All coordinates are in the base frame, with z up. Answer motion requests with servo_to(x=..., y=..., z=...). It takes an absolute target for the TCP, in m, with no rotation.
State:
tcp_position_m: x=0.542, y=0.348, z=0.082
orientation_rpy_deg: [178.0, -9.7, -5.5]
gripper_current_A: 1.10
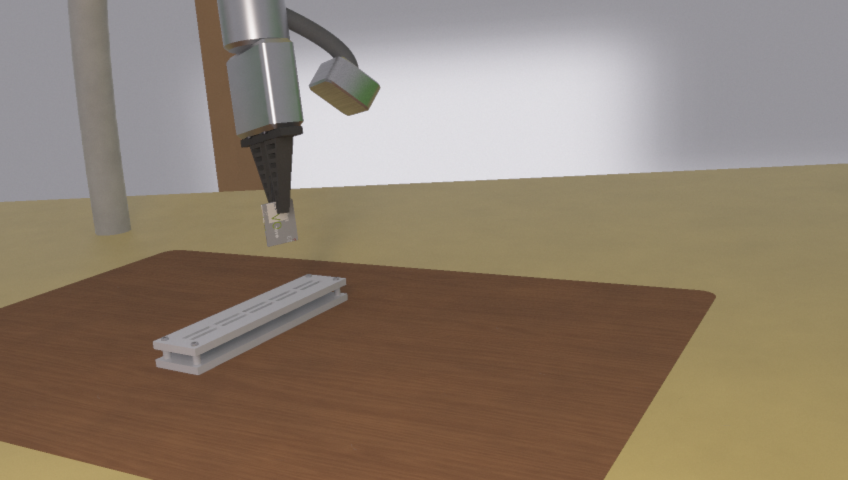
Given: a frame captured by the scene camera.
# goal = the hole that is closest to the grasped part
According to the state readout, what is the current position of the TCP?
x=0.542, y=0.348, z=0.082
